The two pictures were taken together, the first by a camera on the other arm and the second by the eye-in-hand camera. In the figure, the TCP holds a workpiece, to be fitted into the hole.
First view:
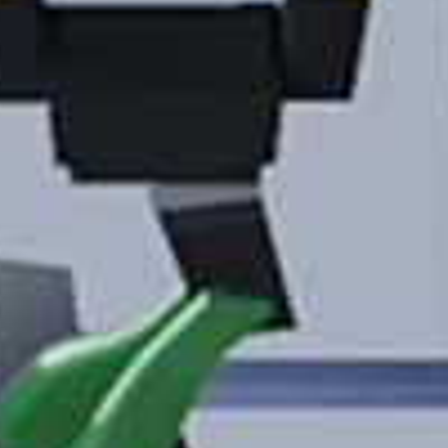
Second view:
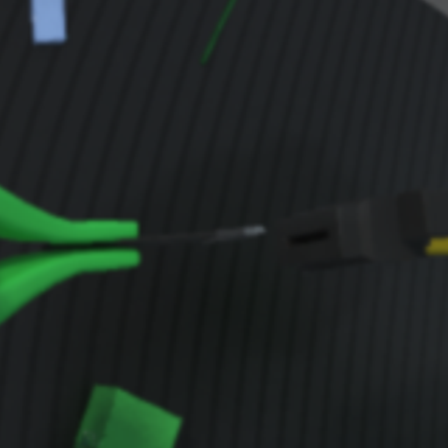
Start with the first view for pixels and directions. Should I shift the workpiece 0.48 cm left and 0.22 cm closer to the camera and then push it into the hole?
Not yet. Swing the workpiece's tail end 12° left, pivoting on its tip. Then make that move, and guide it straight in.
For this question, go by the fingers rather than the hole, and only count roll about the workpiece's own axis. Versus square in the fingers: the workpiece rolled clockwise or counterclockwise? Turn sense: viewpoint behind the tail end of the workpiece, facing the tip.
Counterclockwise
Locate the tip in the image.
(201,184)
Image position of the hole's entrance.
(165,153)
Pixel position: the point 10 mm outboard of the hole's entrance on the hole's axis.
(165,195)
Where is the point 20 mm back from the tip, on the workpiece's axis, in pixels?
(226,258)
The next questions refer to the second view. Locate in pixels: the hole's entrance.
(306,238)
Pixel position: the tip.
(251,233)
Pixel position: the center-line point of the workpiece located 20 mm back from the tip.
(159,240)
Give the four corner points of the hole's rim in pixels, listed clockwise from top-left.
(285,238), (327,229), (328,238), (286,247)
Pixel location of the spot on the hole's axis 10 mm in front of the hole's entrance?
(266,240)
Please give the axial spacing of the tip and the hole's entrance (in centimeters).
1.05
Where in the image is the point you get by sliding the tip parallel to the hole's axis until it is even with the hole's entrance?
(292,231)
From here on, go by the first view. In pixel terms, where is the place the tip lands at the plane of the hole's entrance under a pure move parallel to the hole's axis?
(203,140)
